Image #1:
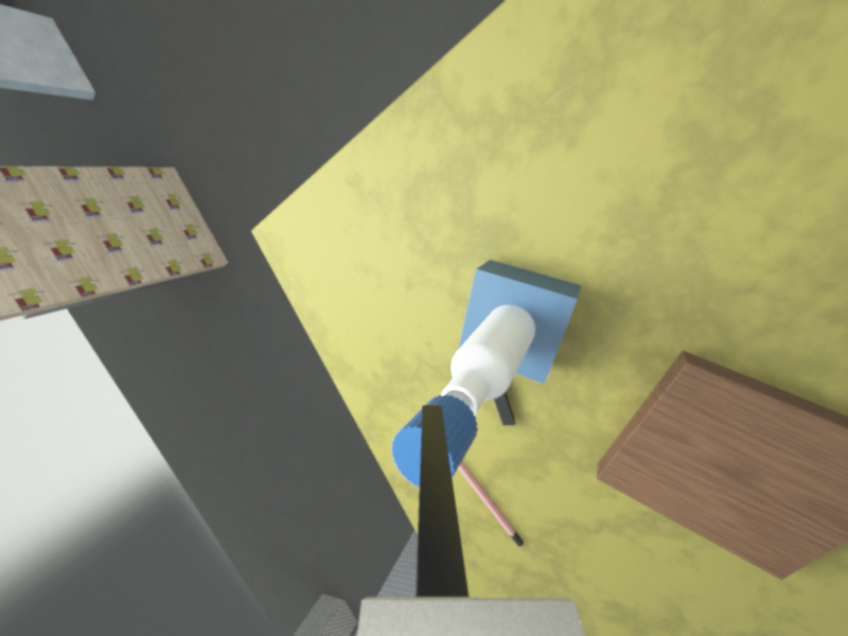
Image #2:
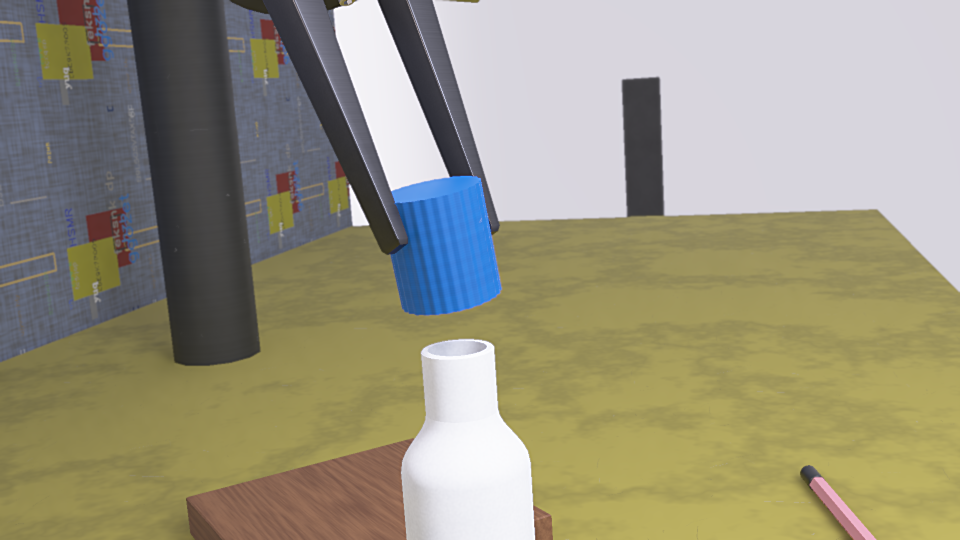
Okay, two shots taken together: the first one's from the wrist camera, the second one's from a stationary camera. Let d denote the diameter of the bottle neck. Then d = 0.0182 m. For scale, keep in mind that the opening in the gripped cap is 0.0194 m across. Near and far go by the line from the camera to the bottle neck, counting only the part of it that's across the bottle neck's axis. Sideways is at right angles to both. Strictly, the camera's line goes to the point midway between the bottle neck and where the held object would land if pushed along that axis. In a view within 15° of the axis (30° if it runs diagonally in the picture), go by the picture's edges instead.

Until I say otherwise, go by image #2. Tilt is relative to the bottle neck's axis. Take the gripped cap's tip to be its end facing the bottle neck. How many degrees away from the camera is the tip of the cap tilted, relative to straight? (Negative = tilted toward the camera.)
5°

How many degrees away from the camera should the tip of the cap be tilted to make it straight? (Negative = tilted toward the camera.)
-5°

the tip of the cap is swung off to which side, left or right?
right

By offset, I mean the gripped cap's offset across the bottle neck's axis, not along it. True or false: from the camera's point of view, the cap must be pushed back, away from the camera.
False

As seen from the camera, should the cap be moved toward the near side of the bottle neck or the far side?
near

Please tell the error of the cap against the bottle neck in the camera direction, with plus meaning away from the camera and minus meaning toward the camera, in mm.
+1.2 mm
